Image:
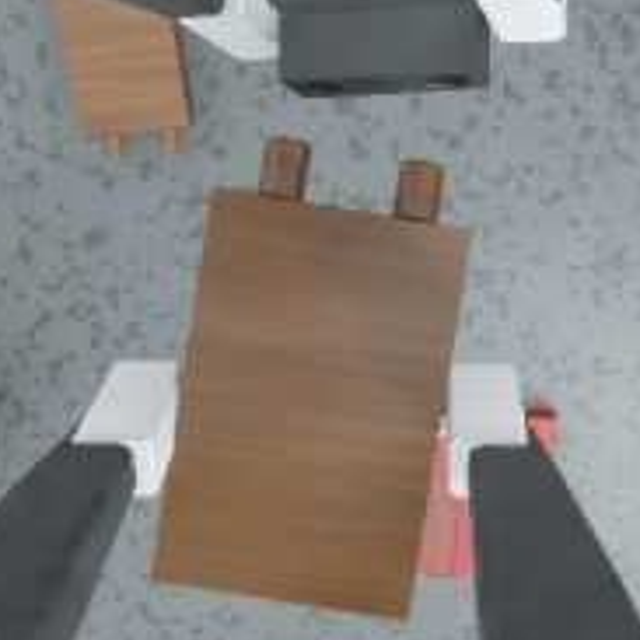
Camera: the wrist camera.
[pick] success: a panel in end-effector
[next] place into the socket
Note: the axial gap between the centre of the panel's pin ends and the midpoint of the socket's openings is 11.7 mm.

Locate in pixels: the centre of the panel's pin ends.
(357, 151)

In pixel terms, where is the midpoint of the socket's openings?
(385, 85)

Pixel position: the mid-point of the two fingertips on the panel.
(316, 388)

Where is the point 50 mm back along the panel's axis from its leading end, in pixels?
(302, 484)

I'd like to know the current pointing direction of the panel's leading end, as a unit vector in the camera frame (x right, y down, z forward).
[0.16, -0.99, -0.02]

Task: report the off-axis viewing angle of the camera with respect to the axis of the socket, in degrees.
75°

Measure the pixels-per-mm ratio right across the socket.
6.5

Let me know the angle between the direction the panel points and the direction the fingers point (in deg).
65°

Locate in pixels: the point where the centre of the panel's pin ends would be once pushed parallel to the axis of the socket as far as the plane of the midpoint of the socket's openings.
(357, 73)

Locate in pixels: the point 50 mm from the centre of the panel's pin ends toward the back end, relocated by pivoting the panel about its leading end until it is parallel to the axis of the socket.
(354, 491)

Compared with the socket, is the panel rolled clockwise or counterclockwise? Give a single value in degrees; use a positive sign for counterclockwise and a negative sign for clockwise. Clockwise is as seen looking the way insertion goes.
-15

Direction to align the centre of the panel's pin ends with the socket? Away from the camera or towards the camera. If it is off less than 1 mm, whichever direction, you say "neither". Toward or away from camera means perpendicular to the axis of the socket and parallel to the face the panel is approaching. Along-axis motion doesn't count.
away

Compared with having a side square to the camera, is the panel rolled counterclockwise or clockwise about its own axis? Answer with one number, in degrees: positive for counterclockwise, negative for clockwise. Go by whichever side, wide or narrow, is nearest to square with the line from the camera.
5

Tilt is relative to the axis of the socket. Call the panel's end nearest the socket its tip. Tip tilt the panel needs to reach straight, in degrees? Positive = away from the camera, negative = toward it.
+3°

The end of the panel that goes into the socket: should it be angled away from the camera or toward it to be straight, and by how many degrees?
Away from the camera, 3°
